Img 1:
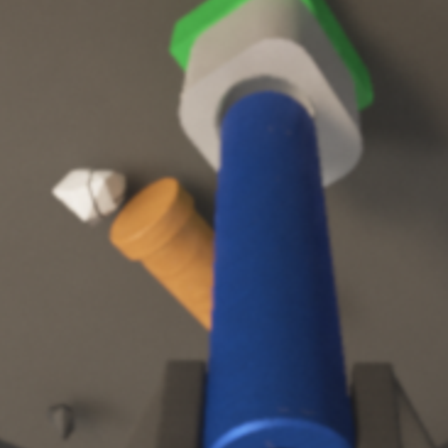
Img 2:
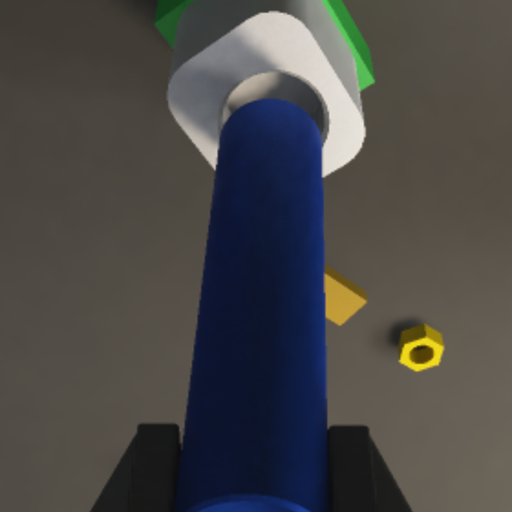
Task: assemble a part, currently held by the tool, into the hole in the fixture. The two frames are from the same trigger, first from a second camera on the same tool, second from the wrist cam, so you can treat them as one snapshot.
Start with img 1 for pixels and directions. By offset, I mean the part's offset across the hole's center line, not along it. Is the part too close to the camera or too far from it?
Too close
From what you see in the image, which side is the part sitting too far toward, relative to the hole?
The right
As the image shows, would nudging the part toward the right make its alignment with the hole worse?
Yes
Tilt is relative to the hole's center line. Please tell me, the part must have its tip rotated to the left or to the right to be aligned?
To the right.
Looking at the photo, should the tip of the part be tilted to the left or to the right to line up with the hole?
To the right.
